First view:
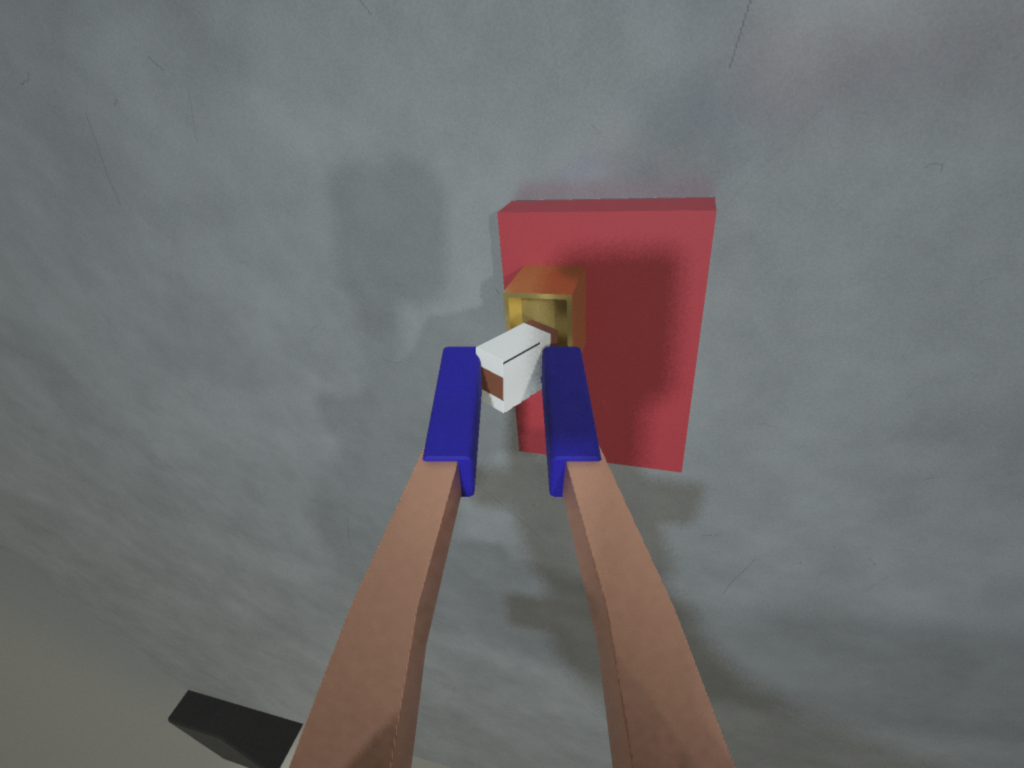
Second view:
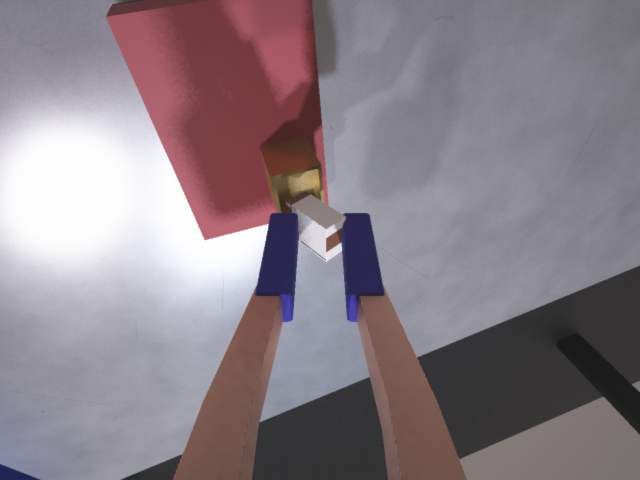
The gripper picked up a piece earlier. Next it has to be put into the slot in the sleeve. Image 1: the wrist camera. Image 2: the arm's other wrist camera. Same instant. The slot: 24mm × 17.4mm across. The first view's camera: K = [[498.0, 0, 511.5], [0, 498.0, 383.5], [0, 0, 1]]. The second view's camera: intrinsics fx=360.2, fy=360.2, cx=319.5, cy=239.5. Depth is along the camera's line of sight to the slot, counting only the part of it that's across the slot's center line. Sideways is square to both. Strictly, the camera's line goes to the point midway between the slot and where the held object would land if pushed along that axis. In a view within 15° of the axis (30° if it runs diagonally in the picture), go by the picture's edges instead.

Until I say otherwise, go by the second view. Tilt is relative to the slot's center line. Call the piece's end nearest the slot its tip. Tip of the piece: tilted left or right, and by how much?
Left by 26°
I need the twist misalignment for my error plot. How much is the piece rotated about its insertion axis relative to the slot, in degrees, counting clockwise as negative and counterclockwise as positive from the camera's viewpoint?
-5°
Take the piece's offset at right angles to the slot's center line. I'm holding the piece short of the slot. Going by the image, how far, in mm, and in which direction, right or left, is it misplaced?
3 mm, left
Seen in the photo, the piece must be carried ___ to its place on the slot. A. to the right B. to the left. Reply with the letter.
A
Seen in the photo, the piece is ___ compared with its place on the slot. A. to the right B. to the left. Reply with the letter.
B
